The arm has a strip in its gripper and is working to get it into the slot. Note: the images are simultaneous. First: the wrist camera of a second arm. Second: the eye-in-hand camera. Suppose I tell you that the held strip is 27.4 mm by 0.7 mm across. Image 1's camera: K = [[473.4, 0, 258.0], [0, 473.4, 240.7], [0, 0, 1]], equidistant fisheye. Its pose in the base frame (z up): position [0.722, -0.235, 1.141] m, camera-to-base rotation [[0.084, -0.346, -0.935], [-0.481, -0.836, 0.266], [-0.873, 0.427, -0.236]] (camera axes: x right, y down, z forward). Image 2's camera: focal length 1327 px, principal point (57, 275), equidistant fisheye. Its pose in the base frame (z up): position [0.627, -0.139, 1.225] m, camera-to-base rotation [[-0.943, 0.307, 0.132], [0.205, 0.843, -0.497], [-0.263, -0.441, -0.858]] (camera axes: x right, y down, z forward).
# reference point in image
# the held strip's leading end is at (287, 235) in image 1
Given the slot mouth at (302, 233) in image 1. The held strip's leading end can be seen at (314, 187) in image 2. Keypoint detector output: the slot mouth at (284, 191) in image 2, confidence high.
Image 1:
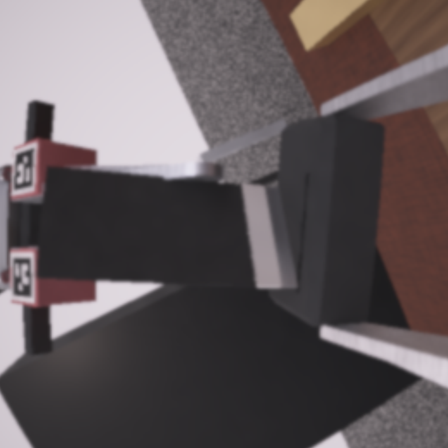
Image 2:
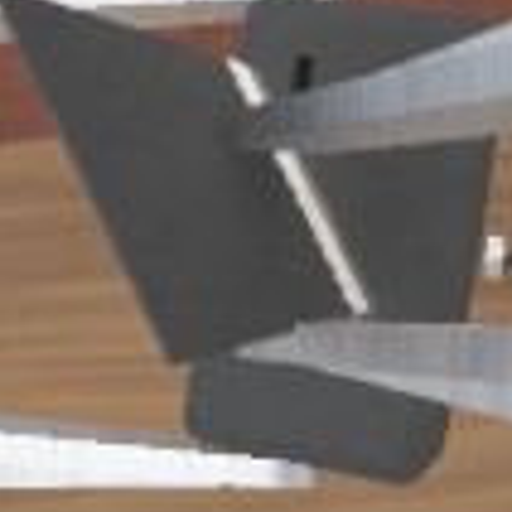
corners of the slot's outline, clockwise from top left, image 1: (305, 174), (308, 174), (298, 293), (295, 291)
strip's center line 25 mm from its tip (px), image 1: (186, 228)
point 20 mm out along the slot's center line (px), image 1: (220, 231)
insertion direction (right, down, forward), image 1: [0.93, 0.03, 0.37]
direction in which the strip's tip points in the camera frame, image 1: [0.92, 0.06, 0.39]
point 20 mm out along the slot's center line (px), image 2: (227, 179)
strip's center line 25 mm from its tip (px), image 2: (238, 180)
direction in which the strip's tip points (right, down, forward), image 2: [0.44, -0.04, 0.90]
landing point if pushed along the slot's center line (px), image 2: (319, 188)
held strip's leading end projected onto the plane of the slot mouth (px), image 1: (295, 235)
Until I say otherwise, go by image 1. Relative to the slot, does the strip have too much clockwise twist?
No.
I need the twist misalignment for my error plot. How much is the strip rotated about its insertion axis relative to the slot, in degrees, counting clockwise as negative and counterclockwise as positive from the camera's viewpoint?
36°
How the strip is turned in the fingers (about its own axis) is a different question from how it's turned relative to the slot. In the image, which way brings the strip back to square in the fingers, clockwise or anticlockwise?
clockwise
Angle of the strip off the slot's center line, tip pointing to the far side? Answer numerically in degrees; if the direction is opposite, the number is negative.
1
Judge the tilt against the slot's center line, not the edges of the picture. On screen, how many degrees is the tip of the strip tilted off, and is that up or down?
2°, down
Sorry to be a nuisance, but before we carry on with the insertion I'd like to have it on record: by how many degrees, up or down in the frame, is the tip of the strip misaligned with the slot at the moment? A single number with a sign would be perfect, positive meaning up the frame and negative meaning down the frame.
-2°
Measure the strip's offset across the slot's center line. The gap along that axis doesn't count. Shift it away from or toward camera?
Toward
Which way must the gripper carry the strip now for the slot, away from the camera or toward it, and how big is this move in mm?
Toward the camera, 3.8 mm.
